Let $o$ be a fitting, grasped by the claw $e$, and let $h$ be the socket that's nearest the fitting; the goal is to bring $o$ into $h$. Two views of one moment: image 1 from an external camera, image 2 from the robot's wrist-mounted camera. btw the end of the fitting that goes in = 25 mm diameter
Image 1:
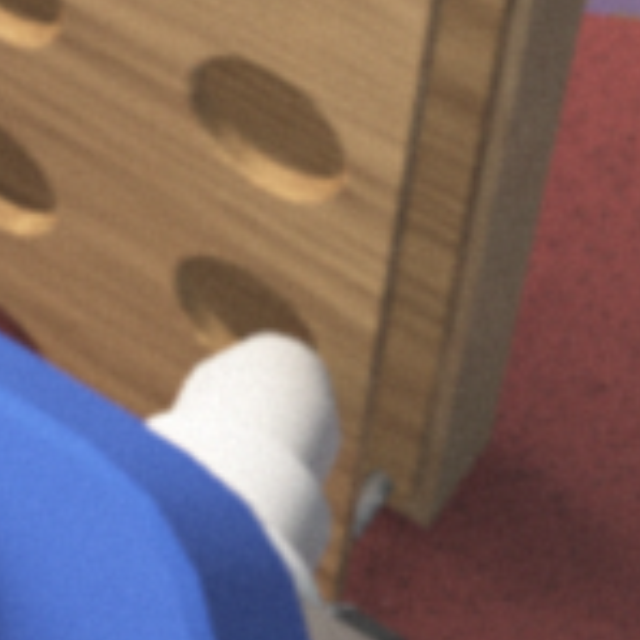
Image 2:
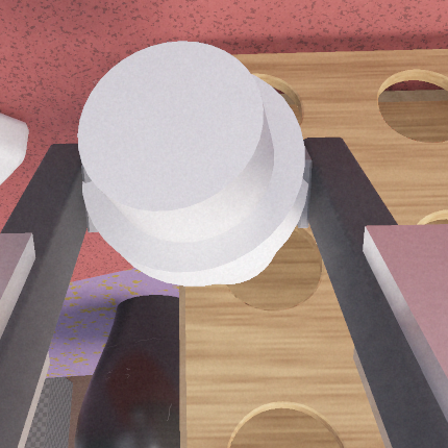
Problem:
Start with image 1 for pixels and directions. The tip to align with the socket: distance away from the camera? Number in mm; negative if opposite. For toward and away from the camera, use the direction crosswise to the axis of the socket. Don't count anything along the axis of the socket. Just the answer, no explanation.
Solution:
-0.2

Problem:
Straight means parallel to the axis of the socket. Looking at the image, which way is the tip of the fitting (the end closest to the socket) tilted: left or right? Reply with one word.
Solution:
left

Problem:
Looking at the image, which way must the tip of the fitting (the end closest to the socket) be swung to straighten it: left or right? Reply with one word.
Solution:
right

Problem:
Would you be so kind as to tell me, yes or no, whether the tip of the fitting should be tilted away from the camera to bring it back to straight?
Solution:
No

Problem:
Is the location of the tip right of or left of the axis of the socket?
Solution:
right

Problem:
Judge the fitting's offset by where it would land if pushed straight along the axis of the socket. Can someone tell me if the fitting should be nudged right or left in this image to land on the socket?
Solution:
It should be nudged left.
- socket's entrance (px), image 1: (243, 321)
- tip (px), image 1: (284, 371)
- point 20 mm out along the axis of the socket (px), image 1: (173, 411)
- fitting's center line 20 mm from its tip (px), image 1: (240, 464)
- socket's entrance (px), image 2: (270, 260)
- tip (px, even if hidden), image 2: (235, 246)
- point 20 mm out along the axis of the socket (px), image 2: (277, 224)
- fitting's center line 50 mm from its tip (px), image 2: (192, 167)
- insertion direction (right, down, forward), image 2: [0.03, 0.52, 0.85]
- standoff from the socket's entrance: 2.2 mm
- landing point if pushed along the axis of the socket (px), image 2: (234, 250)
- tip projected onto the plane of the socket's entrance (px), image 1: (292, 361)
